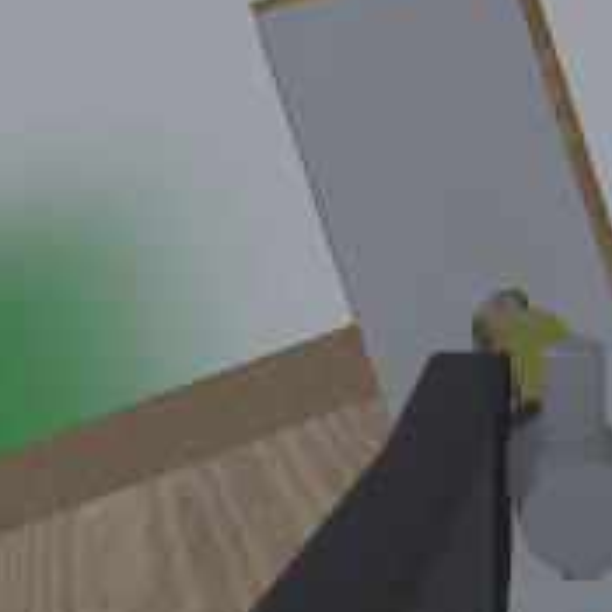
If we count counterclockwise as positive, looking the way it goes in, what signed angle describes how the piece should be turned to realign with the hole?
17°
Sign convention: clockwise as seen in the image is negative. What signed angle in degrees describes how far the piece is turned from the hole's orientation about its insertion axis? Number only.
-17
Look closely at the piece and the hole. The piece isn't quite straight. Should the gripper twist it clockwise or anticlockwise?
anticlockwise
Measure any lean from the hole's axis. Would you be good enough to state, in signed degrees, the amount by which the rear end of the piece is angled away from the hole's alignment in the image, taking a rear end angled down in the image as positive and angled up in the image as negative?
+3°
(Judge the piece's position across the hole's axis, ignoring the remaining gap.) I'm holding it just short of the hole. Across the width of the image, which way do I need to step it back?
To the right.
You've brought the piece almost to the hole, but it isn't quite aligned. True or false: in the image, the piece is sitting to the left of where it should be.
True
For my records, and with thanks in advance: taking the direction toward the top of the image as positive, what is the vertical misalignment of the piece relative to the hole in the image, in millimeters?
+1.7 mm
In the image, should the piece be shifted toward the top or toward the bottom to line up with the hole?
Toward the bottom
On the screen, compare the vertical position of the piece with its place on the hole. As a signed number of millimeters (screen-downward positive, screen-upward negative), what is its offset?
-1.7 mm
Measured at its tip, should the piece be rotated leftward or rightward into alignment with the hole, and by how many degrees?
Rightward, 7°
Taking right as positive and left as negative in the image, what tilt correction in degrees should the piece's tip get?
7°
